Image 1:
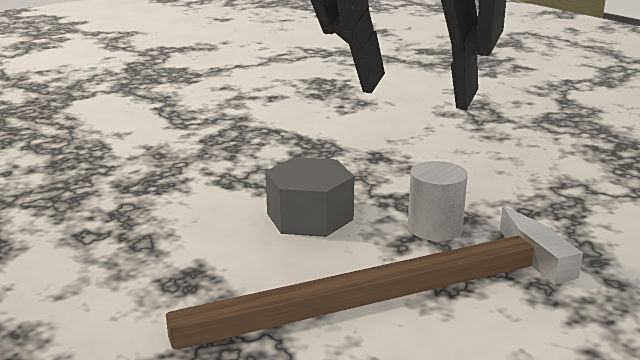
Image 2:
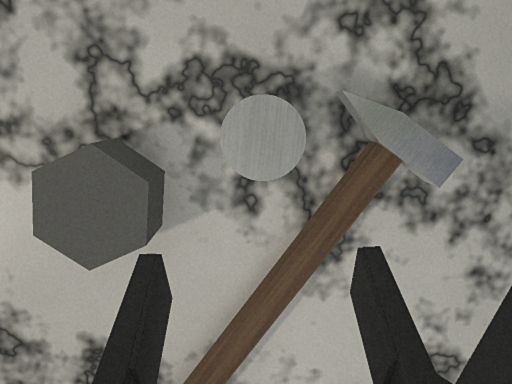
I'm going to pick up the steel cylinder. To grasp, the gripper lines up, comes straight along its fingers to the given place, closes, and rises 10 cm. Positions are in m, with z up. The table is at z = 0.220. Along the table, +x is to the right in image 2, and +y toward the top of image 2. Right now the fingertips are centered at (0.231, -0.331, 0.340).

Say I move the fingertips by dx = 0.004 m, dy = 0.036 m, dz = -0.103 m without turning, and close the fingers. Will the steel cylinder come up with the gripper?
Yes.

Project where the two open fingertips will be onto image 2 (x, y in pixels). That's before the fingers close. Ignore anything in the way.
(211, 138) and (318, 134)
